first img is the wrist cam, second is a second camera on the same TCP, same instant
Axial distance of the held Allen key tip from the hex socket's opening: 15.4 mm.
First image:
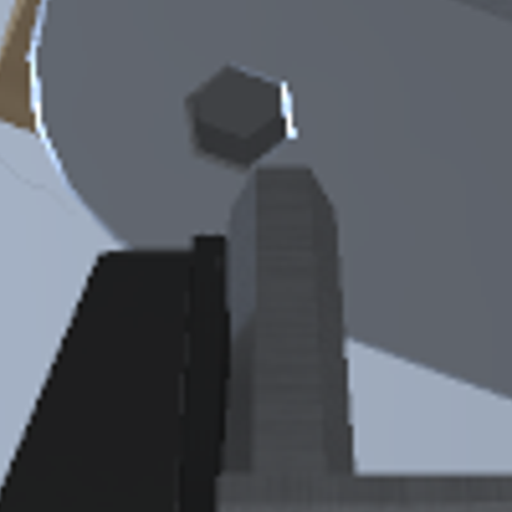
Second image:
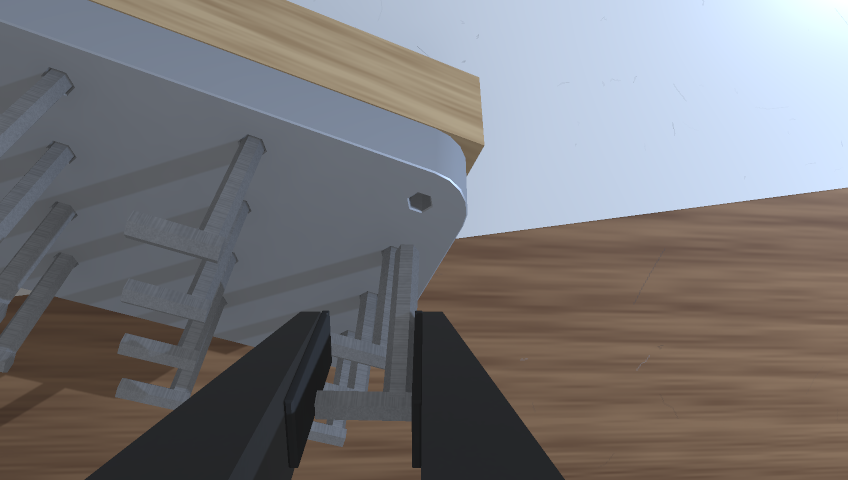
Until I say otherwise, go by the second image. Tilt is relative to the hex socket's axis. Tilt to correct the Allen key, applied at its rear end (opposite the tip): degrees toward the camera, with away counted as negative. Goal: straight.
-2°
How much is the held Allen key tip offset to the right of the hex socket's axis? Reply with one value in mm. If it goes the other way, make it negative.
-2
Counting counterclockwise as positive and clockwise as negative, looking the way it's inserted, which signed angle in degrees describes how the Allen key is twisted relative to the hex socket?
22°
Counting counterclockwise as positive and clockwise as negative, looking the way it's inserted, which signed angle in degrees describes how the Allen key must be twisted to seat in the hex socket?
-22°
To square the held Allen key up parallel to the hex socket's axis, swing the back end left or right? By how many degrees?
1 degree left
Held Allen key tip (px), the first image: [282, 208]
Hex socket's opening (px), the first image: [239, 119]
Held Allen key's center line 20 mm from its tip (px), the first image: [286, 374]
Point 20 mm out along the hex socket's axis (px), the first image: [241, 239]
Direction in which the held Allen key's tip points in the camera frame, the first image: [-0.02, -0.21, 0.98]
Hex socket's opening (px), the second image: [420, 202]
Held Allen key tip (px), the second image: [407, 251]
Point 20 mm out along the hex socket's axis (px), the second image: [415, 267]
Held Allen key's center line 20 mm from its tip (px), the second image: [402, 328]
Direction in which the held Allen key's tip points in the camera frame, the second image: [0.02, -0.66, 0.75]
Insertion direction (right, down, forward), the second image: [0.04, -0.68, 0.73]
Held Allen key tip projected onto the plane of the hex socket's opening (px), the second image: [411, 202]
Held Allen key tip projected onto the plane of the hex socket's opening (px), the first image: [276, 119]
